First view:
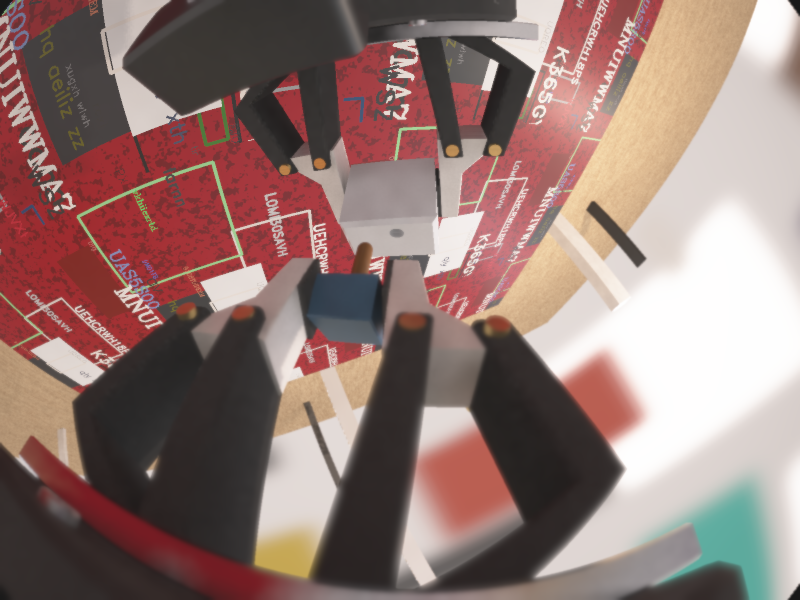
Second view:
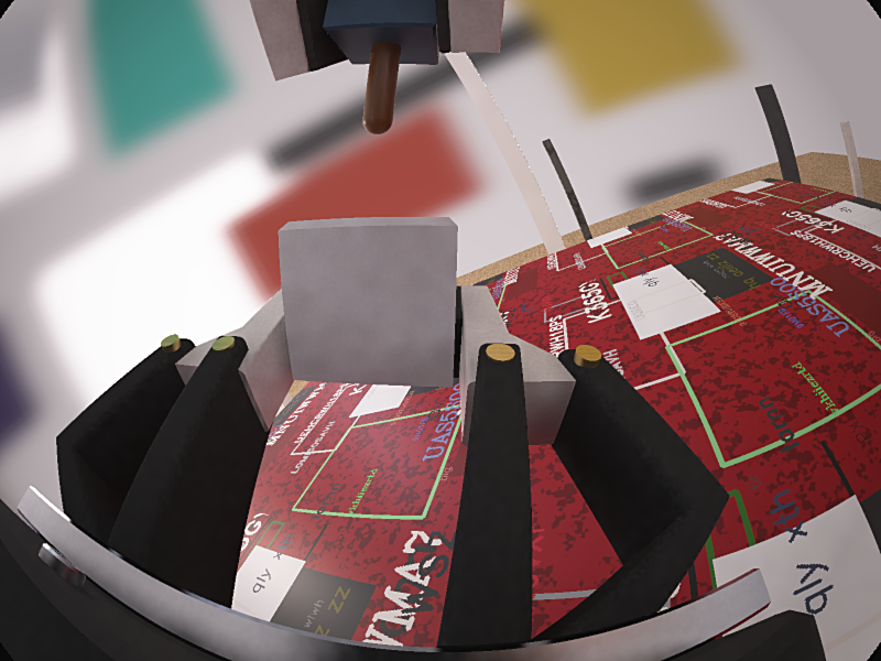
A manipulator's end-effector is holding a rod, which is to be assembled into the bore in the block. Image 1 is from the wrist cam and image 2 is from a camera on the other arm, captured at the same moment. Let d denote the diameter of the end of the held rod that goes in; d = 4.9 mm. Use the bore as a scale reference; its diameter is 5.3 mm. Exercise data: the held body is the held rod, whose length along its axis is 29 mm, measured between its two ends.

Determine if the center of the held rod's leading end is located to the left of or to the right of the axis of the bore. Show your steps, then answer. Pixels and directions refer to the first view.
Tip at (366, 243), bore at (396, 233)
Gap along the axis ≈ 13.8 mm
Pushed straight in, it lands at (370, 209)
Its miss has a component of 27.9 px to the left
Scale that way ≈ 2.9 px/mm
Offset = 27.9 / 2.9 = 9.6 mm
Answer: Left
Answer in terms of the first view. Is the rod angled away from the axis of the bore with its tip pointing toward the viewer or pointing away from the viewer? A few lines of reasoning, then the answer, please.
Tip at (366, 243)
20 mm back along its center line: (353, 301)
If it were straight, that would be at (359, 304)
The difference has a component of 1.7 px toward the viewer
At about 1.48 px/mm, that's 1.7 / 1.48 = 1.1 mm
Its tail end leans asin(1.1 / 20) = 3° that way, so its tip points away from the viewer
Answer: Away
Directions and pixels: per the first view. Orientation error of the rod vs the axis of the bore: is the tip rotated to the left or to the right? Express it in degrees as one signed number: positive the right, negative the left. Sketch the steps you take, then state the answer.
Tip at (366, 243)
20 mm back along its center line: (353, 301)
If it were straight, that would be at (359, 304)
The difference has a component of 6.3 px to the left
At about 3.66 px/mm, that's 6.3 / 3.66 = 1.7 mm
Its tail end leans asin(1.7 / 20) = 5° that way, so its tip points to the right
Answer: 5
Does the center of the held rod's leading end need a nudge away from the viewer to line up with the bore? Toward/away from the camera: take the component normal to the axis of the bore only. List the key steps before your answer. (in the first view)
The first view: tip at (366, 243), bore at (396, 233)
The second view: tip at (376, 134), bore at (357, 218)
Let g be the gap along the axis, d the offset away from the first view's camera, and s the offset to the right in the first view
s ≈ -9.6 mm
In the first view it looks 3.7 mm out along the axis: 0.8 g + 0.6 d + 0.03 s = 3.7
In the second view it looks 14.1 mm out along the axis: 1.0 g - 0.02 d - 0.01 s = 14.1
Solving: g = 13.8 mm, d = -11.7 mm
Answer: Yes
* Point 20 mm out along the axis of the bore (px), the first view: (393, 282)
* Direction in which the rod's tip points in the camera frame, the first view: [0.12, -0.87, 0.47]
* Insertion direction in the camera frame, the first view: [0.04, -0.91, 0.41]
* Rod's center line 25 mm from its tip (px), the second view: (392, 6)
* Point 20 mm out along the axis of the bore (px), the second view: (359, 124)
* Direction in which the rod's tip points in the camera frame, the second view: [-0.09, 0.92, 0.38]
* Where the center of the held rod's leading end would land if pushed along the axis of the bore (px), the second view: (375, 216)
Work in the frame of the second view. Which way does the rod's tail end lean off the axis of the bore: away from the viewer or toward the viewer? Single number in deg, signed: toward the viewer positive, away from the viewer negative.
5
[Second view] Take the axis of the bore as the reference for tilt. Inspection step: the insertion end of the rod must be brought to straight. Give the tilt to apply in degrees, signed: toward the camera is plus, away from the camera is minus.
5°
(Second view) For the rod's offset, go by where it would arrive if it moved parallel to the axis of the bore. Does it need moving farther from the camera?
Yes.
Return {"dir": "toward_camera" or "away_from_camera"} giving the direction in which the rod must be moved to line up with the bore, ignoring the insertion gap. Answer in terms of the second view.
{"dir": "away_from_camera"}
